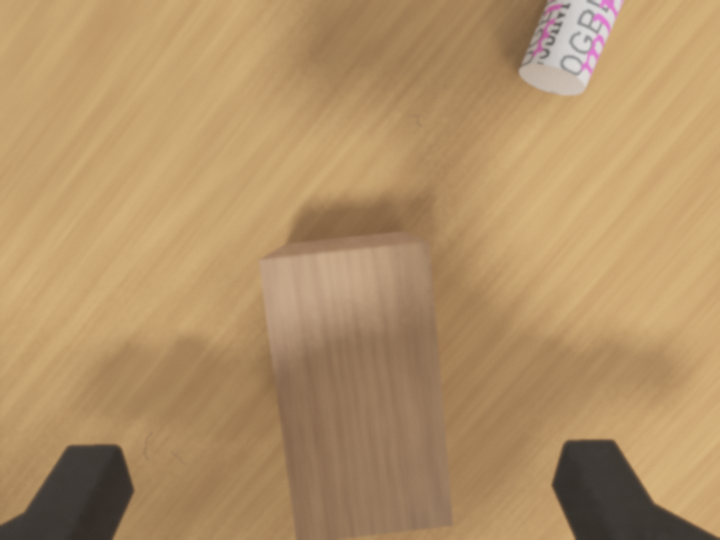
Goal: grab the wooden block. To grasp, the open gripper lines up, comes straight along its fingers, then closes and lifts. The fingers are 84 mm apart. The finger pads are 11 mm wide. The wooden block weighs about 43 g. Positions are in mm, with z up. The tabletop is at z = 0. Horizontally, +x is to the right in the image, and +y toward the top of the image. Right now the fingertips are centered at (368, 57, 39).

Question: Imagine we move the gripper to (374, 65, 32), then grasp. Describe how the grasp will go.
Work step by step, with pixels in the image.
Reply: Open fingertips: (170, 418) and (573, 414)
Their height above the table: 32 mm
Way in: clear.
The fingers overlap it by 8 mm from their tips.
Width at the pads: 32 mm
Once gripped, the pads press on it about 5° from head-on.
Weight: about 43 g
Center of mass: (357, 366)
The pads can hold that.
Answer: It's held firmly, and lifts cleanly.
